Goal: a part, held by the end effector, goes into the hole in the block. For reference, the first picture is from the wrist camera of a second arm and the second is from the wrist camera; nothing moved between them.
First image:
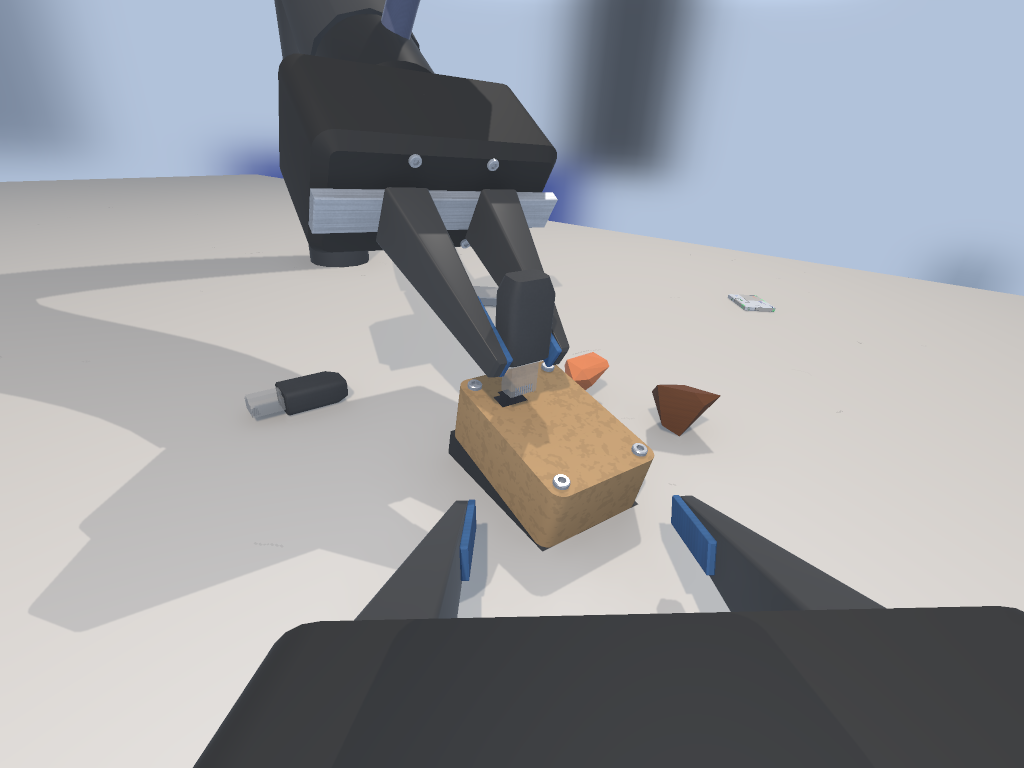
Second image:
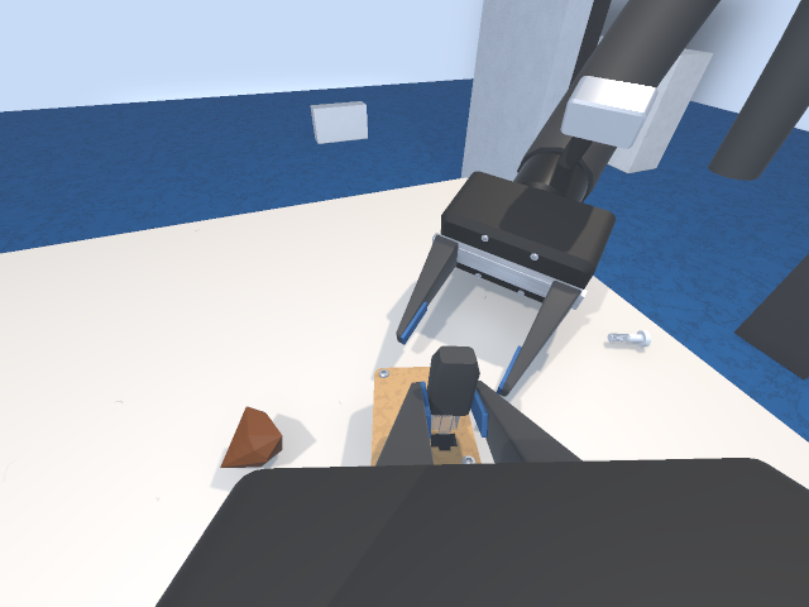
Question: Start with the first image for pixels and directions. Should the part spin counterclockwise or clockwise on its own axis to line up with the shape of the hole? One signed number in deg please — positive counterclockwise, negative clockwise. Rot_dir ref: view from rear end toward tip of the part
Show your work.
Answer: Across its tip, its midline runs from (505, 394) to (531, 386)
Matched to the hole, that would run from (505, 394) to (530, 386)
So it's rolled about 2° clockwise
So: 2

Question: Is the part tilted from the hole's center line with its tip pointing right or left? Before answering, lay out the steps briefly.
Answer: Tip at (518, 390)
30 mm back along its center line: (524, 318)
If it were straight, that would be at (532, 322)
The difference has a component of 8.6 px left
At about 2.86 px/mm, that's 8.6 / 2.86 = 3.0 mm
Its rear end leans asin(3.0 / 30) = 6° that way, so its tip points right
So: right

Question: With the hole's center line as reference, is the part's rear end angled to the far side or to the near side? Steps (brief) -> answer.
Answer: Tip at (518, 390)
30 mm back along its center line: (524, 318)
If it were straight, that would be at (532, 322)
The difference has a component of 2.2 px to the far side
At about 1.34 px/mm, that's 2.2 / 1.34 = 1.6 mm
Its rear end leans asin(1.6 / 30) = 3° that way, so its tip points to the near side
So: far side
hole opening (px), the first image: (510, 398)
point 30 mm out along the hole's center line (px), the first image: (523, 333)
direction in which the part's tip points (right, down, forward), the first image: [-0.06, 0.84, 0.53]
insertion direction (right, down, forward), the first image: [-0.16, 0.80, 0.58]
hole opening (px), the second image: (443, 440)
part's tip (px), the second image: (443, 423)
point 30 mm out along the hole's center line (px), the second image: (448, 393)
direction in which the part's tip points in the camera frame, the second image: [-0.05, 0.79, 0.61]
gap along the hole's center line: 6.7 mm
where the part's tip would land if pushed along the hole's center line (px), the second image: (442, 433)
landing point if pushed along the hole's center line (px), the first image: (515, 404)

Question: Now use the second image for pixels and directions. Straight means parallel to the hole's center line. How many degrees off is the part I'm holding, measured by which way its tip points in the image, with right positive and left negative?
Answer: -4°
